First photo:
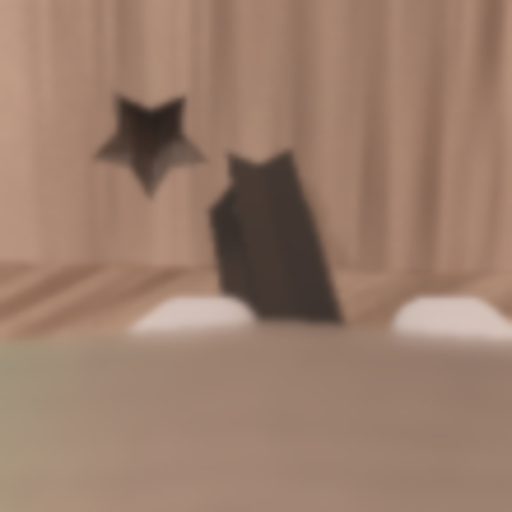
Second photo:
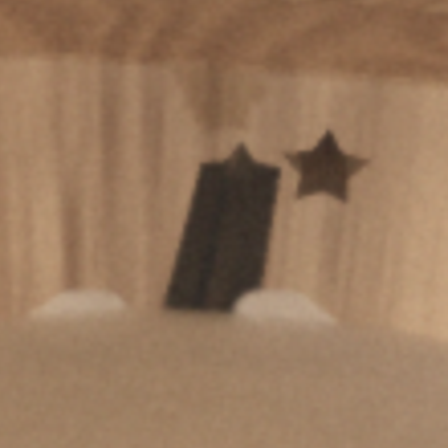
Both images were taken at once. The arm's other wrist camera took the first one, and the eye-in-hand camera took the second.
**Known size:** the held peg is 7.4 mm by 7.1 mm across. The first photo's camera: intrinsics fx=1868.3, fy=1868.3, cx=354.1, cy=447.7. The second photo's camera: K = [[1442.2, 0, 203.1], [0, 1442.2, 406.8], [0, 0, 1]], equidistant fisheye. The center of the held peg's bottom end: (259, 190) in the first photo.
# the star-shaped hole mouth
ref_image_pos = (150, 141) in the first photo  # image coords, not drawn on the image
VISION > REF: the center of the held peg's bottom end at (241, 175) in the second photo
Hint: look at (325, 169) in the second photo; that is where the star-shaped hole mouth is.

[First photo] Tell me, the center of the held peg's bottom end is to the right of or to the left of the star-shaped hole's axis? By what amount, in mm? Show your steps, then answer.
Tip at (259, 190), star-shaped hole at (150, 141)
Gap along the axis ≈ 5.2 mm
Pushed straight in, it lands at (258, 165)
Its miss has a component of 108.7 px to the right
Scale that way ≈ 13.73 px/mm
Offset = 108.7 / 13.73 = 7.9 mm
=> right, 7.9 mm

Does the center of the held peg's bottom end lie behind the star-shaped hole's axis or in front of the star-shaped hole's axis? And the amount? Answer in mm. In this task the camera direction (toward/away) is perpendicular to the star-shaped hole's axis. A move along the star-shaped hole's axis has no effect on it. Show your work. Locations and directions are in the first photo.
The first photo: tip at (259, 190), star-shaped hole at (150, 141)
The second photo: tip at (241, 175), star-shaped hole at (325, 169)
Let g be the gap along the axis, d the offset away from the first photo's camera, and s the offset to the right in the first photo
s ≈ 7.9 mm
In the first photo it looks 2.4 mm out along the axis: 0.33 g + 0.94 d - 0.08 s = 2.4
In the second photo it looks 0.4 mm out along the axis: 0.49 g - 0.87 d - 0.12 s = 0.4
Solving: g = 5.2 mm, d = 1.4 mm
=> behind, 1.4 mm

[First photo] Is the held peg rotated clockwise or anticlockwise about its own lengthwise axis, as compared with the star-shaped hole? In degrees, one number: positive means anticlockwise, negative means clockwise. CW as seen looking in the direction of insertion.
3
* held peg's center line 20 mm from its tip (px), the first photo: (285, 306)
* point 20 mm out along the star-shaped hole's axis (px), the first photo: (138, 246)
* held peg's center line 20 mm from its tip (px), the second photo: (215, 296)
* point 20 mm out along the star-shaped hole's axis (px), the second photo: (327, 286)
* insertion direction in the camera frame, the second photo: [0.06, -0.62, 0.78]
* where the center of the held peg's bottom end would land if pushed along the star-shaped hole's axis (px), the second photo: (243, 148)

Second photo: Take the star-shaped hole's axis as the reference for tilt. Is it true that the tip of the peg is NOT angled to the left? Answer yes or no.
yes

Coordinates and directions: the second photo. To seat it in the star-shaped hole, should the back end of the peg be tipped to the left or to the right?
right
